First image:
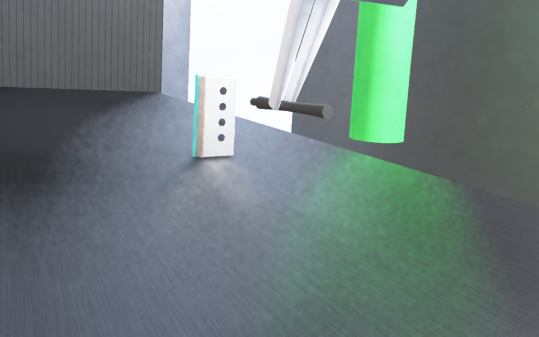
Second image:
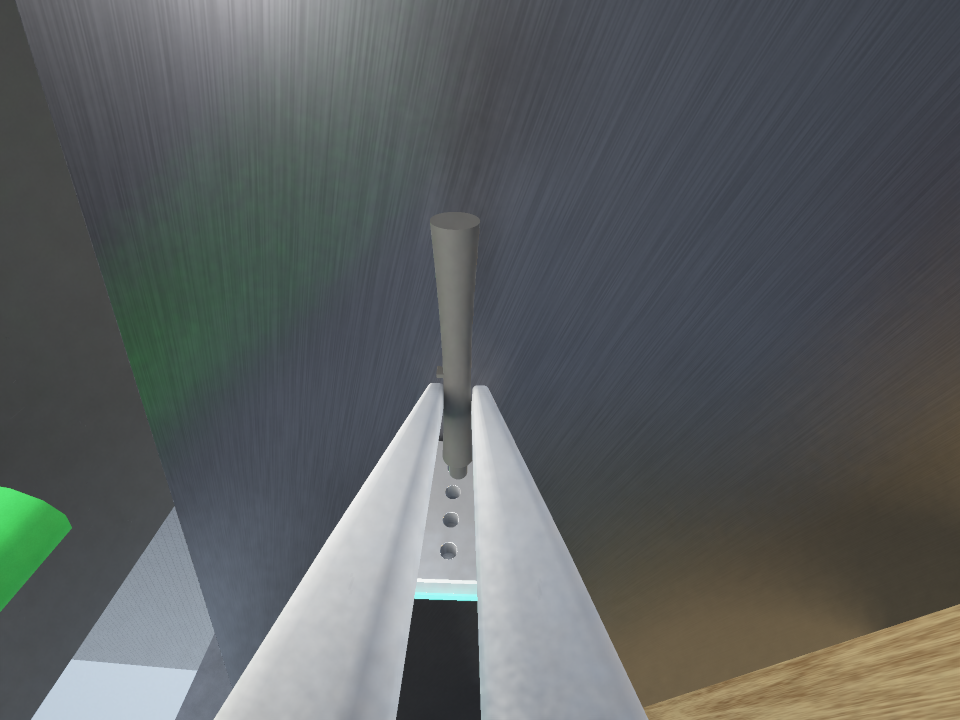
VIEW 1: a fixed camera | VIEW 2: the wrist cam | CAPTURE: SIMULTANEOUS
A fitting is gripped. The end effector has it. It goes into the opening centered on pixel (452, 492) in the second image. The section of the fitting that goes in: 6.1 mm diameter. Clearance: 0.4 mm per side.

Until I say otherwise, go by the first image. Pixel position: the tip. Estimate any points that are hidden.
(252, 101)

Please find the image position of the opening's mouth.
(222, 122)

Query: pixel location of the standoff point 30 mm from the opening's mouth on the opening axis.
(242, 126)

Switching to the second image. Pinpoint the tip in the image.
(458, 472)

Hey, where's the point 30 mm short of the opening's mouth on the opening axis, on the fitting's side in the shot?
(454, 451)

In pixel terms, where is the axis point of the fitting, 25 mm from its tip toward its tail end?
(457, 421)

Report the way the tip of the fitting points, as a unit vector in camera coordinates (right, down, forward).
[-0.03, 0.77, 0.63]

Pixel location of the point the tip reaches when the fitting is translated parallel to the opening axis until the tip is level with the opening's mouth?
(455, 538)

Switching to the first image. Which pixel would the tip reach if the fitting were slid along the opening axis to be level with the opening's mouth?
(220, 97)

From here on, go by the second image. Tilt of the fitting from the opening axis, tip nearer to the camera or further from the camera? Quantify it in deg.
0 degrees

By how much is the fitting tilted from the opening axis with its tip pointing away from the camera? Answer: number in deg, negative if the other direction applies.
0

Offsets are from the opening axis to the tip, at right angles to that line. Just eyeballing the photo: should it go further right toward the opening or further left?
It should go further left.

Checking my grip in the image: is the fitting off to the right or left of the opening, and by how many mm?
Right, 2 mm

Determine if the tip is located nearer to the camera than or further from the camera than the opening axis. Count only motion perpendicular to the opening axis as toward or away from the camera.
nearer

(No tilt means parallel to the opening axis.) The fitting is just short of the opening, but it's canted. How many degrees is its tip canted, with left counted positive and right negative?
-2°
